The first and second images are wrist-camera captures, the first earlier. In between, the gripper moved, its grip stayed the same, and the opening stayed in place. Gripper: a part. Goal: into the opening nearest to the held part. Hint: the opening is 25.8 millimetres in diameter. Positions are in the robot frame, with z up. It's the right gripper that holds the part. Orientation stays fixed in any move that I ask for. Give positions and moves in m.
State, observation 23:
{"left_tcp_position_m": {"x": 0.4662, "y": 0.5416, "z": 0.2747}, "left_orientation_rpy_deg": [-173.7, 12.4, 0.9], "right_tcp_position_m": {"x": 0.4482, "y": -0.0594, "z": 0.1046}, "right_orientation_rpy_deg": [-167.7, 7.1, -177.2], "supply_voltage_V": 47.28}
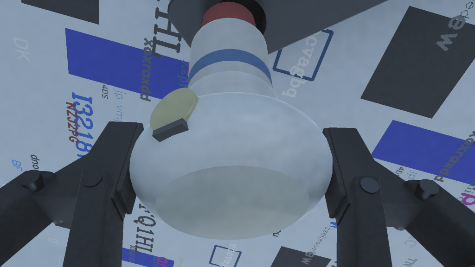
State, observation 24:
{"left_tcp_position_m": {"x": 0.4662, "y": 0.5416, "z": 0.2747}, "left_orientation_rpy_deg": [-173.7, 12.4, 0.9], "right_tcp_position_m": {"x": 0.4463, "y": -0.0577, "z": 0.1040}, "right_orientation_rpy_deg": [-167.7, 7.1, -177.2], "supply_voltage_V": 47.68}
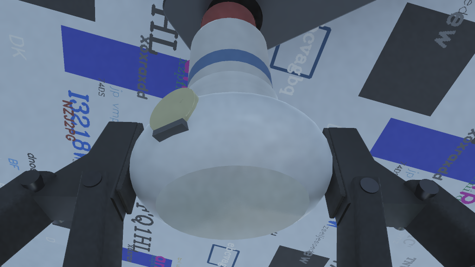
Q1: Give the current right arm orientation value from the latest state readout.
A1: [-167.7, 7.1, -177.2]

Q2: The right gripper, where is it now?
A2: {"x": 0.4463, "y": -0.0577, "z": 0.1040}

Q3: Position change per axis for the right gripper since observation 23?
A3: {"x": -0.0019, "y": 0.0017, "z": -0.0006}
